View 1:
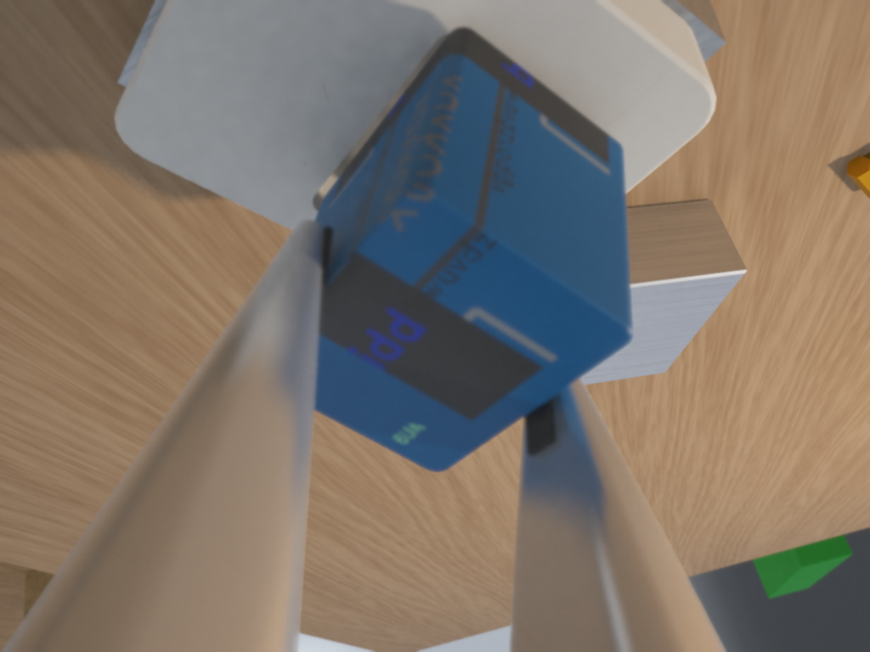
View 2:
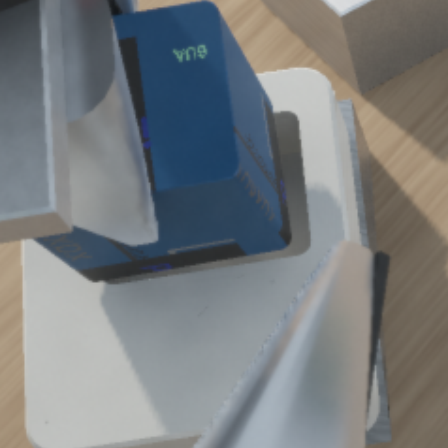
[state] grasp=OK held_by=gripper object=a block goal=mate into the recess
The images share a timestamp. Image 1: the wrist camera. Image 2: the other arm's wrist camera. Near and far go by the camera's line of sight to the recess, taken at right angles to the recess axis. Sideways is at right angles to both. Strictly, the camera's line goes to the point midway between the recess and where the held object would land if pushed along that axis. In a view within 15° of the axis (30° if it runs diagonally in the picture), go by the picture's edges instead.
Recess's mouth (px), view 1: (453,174)
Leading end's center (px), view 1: (464,178)
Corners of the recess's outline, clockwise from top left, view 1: (448,25), (614,139), (457,282), (306,205)
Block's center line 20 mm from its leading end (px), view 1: (449,255)
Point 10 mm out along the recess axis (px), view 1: (453,214)
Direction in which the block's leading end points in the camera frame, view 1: [0.14, -0.70, 0.70]
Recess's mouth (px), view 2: (201,195)
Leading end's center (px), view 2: (179,188)
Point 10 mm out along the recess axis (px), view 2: (186,171)
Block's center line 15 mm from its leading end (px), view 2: (155,161)
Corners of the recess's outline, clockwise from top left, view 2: (94,140), (297,108), (312,253), (100,286)
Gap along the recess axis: 4.3 mm
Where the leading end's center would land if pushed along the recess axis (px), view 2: (185,198)
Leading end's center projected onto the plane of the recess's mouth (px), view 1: (464,162)
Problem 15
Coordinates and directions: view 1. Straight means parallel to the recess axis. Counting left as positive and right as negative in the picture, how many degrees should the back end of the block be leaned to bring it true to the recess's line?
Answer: -7°
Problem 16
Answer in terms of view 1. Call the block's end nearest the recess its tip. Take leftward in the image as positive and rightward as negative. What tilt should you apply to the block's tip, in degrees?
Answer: 7°
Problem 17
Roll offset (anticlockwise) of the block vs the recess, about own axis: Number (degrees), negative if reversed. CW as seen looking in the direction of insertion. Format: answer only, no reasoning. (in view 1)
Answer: 1
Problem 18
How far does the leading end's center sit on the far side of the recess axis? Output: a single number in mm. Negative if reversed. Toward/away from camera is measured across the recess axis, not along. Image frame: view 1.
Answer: -2.6
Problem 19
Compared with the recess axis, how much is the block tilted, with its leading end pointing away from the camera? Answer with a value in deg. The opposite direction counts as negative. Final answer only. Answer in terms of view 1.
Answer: 6
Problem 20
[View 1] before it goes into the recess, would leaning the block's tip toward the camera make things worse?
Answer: no
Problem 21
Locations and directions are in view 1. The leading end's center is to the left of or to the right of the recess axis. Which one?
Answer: Right
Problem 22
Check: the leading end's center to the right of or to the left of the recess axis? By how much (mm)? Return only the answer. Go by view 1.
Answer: 1.9 mm right
